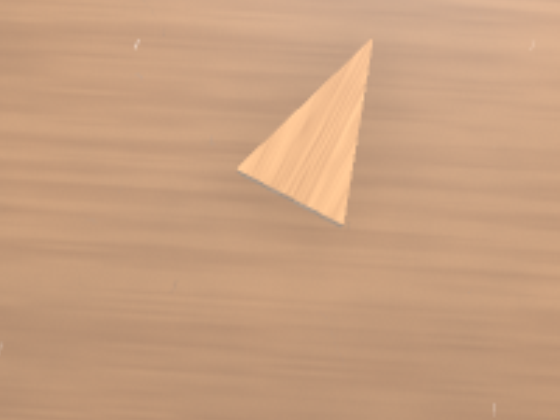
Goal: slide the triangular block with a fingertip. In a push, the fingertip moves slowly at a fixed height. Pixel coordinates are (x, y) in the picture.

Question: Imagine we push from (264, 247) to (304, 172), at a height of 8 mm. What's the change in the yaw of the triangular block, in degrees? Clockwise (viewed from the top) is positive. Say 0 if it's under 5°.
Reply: 0
